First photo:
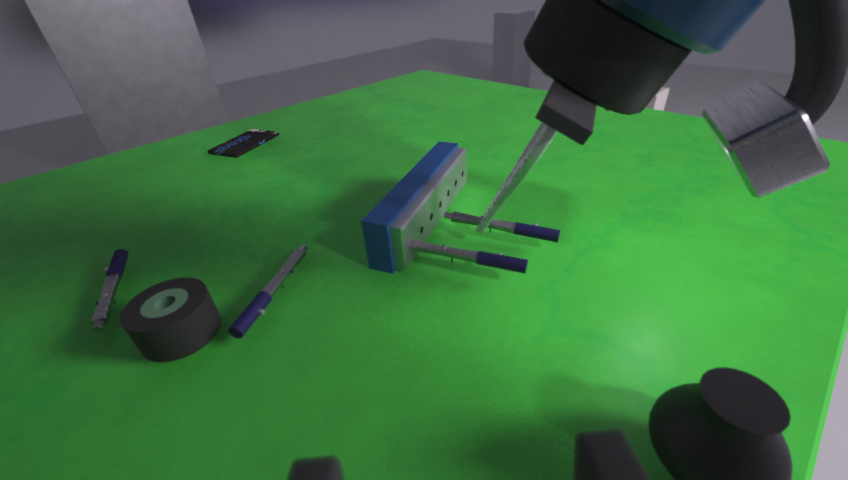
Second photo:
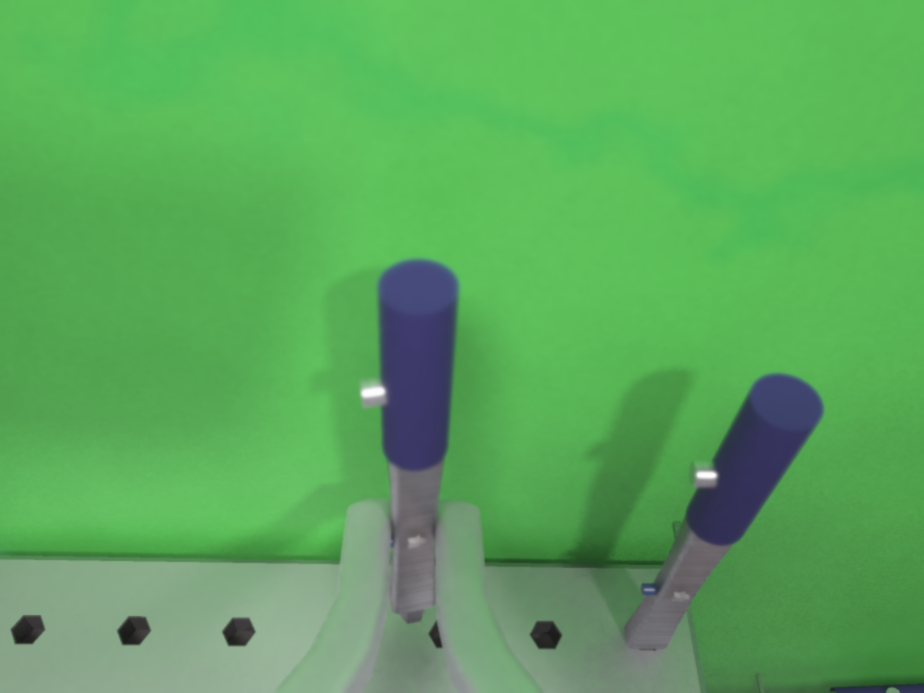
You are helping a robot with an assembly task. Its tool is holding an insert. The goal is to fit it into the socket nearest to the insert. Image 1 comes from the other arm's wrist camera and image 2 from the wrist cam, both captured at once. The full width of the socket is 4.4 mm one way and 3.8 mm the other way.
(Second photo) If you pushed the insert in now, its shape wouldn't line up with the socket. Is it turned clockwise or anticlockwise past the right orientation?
It's turned anticlockwise past it.
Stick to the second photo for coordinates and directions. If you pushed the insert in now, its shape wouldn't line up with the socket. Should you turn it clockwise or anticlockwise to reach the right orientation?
Turn it clockwise.
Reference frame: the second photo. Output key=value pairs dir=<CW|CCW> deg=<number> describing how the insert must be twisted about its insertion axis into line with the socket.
dir=CW deg=12.2
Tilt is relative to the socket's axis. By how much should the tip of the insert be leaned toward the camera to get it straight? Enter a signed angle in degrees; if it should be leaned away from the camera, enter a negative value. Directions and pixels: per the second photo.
-2.2°
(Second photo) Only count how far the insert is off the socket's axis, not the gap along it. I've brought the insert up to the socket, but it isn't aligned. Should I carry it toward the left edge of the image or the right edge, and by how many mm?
The right edge, 4.9 mm
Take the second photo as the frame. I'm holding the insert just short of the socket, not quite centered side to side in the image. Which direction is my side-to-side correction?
Rightward.
